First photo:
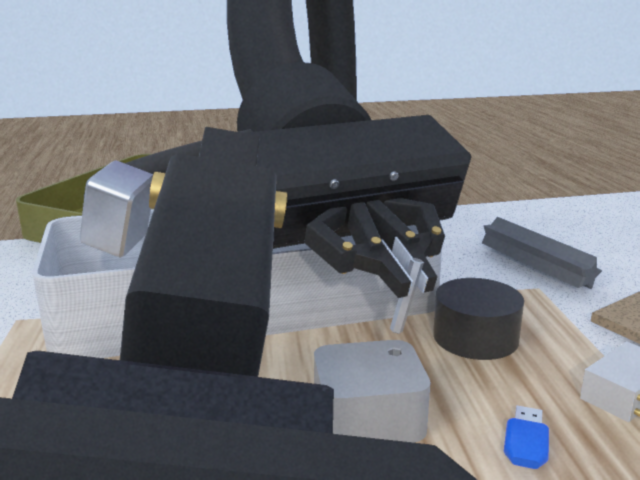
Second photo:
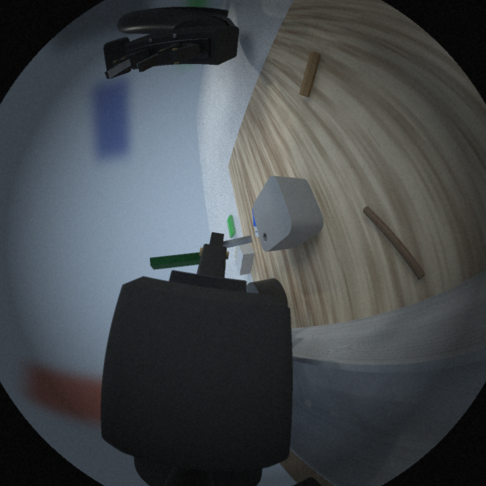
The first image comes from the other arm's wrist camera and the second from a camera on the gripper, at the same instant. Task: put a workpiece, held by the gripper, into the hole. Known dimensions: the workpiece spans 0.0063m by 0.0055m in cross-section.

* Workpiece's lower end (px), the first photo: [395, 330]
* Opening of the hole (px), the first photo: [394, 351]
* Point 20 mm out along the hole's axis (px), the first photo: [396, 315]
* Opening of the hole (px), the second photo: [264, 237]
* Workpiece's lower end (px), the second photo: [251, 238]
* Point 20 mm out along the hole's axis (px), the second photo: [240, 240]
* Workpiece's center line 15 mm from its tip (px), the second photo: [231, 243]
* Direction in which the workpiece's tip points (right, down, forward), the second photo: [0.97, -0.22, 0.10]
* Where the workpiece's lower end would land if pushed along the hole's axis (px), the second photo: [264, 237]
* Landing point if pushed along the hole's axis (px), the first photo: [395, 351]

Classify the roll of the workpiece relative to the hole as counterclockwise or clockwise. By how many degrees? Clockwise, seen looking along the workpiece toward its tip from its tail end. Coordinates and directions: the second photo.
Can't tell exactly from this view: probably between 8° counterclockwise and 38° counterclockwise. I'd look again from closer, or from another side.

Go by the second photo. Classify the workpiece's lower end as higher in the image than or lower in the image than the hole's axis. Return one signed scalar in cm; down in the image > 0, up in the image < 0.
0.00

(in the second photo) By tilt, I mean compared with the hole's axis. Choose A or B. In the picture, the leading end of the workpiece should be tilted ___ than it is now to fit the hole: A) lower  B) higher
A

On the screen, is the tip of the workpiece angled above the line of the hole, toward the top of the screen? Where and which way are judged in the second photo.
Yes

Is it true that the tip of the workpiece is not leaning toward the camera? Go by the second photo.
No

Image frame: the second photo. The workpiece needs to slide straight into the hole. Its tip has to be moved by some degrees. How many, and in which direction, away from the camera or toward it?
13 degrees, away from the camera.

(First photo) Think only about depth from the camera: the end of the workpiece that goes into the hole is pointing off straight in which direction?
Toward the camera

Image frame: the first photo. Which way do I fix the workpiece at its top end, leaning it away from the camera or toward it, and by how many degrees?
Toward the camera, 6°
